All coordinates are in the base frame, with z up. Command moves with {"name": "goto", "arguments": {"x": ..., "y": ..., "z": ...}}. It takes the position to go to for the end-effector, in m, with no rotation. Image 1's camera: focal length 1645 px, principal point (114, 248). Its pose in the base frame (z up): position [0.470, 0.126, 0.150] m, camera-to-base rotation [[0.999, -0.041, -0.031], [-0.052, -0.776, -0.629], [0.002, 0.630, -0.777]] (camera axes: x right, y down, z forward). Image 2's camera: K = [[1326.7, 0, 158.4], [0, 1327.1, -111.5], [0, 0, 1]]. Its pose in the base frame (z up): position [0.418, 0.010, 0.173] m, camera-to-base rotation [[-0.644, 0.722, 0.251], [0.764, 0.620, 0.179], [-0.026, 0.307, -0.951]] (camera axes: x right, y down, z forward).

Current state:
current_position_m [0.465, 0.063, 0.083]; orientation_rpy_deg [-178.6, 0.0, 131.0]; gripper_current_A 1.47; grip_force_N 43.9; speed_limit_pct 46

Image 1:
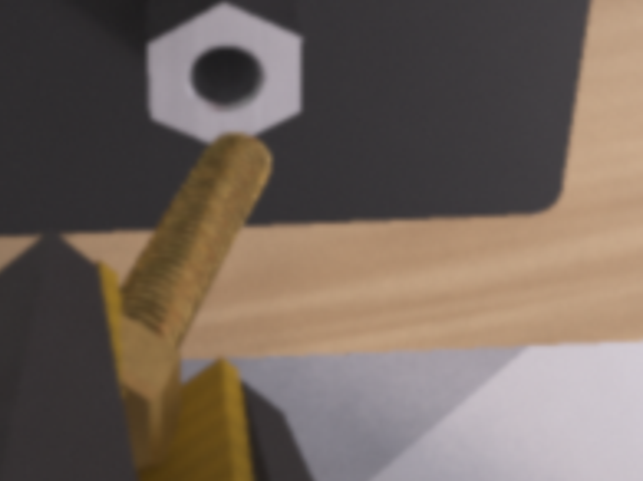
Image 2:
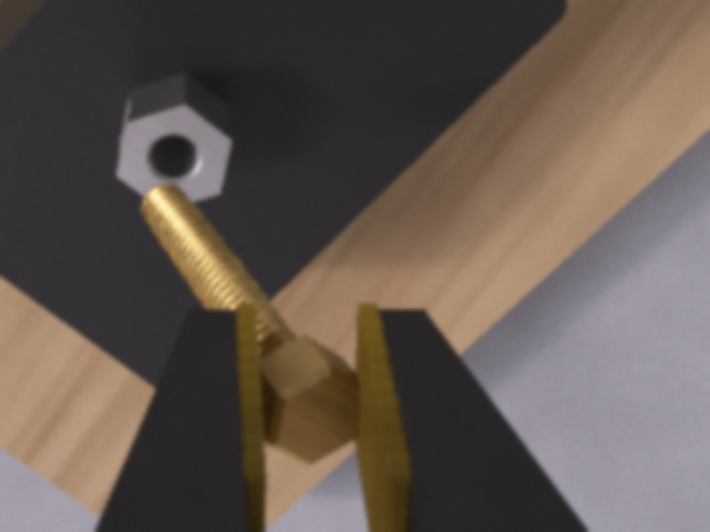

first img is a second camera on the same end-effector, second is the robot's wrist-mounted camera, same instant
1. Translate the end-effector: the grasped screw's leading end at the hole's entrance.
{"name": "goto", "arguments": {"x": 0.465, "y": 0.064, "z": 0.073}}
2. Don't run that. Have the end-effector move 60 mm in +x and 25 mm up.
{"name": "goto", "arguments": {"x": 0.525, "y": 0.063, "z": 0.108}}
